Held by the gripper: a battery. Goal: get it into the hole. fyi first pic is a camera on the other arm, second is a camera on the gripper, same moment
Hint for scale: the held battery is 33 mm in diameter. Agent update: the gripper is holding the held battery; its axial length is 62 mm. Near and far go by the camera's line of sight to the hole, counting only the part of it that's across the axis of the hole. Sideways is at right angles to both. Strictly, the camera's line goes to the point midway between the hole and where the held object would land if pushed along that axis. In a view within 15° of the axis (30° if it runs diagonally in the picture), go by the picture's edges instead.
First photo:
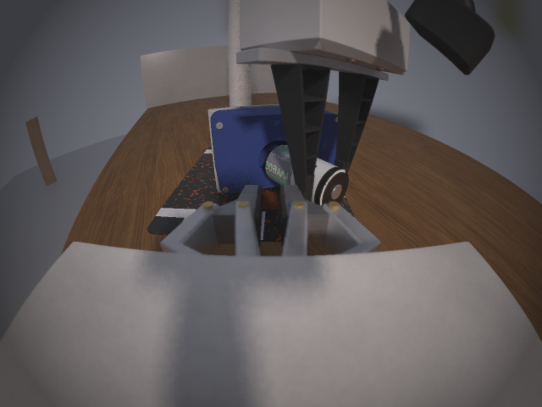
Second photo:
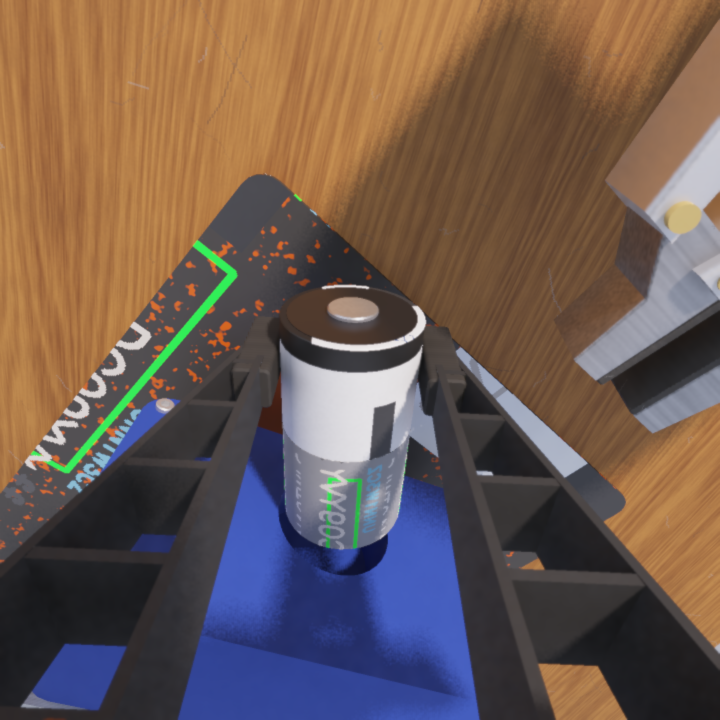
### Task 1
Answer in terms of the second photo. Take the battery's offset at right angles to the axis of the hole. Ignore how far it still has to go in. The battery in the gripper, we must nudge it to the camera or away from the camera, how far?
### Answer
To the camera, 1 mm.

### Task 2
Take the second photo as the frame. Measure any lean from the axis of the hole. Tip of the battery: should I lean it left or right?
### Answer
Left.

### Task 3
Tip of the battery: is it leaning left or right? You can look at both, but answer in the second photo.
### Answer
Right.
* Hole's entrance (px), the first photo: (277, 158)
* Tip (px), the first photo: (280, 162)
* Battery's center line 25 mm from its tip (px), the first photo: (300, 172)
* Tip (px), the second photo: (342, 502)
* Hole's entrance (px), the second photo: (334, 520)
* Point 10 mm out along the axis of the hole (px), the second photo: (347, 499)
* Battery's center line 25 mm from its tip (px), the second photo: (346, 435)
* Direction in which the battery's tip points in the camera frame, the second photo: [-0.06, 0.85, 0.52]
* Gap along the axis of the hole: 7 mm
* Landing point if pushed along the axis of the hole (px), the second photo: (334, 516)
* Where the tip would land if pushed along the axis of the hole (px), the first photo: (277, 159)

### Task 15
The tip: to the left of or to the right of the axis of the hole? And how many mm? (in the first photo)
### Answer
0 mm

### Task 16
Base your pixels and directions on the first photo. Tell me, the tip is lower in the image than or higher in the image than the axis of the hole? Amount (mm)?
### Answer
Lower, 2 mm
